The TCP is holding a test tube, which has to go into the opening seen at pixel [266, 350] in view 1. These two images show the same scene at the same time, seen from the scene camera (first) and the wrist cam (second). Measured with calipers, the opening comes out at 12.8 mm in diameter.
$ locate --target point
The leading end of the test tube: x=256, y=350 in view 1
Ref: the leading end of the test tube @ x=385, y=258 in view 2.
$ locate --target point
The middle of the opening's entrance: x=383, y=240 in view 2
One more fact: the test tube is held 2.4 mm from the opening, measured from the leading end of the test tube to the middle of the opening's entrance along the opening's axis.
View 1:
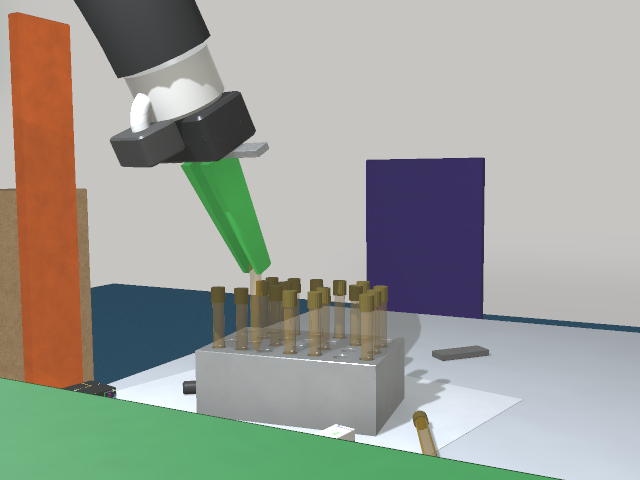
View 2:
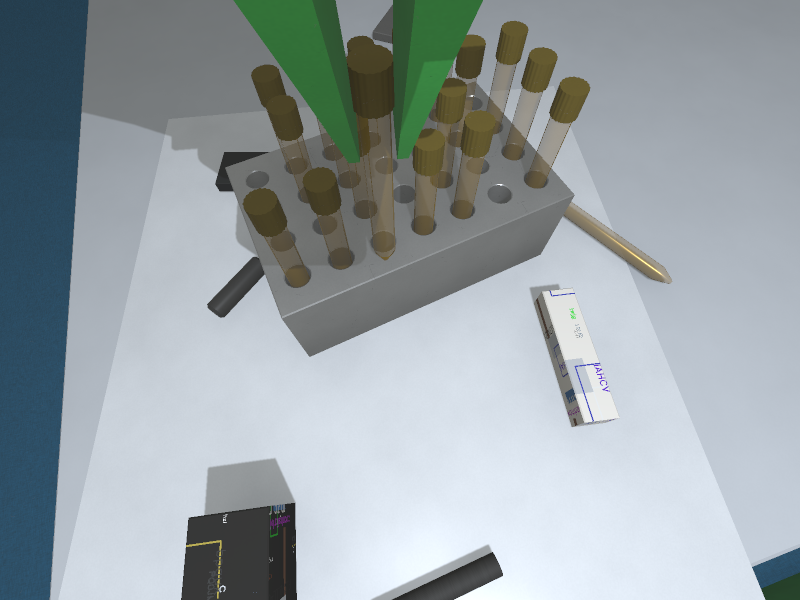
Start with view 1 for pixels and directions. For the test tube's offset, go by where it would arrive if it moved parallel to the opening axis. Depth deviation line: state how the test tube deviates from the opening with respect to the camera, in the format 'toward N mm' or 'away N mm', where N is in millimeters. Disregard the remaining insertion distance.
toward 9 mm
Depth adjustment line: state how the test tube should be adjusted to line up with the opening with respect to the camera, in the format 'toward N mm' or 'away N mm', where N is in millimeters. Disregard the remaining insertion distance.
away 9 mm
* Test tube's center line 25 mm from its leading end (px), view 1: x=256, y=322
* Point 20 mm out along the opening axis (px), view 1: x=265, y=328
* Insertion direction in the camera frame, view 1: [0.01, 1.00, 0.09]
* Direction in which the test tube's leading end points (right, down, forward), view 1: [0.01, 1.00, 0.09]
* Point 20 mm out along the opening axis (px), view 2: x=380, y=215
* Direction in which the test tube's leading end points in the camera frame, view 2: [0.02, 0.43, 0.90]
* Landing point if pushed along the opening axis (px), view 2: x=385, y=260
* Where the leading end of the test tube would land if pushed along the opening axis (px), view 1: x=256, y=353
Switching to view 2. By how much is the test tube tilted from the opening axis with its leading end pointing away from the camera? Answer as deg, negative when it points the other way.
0
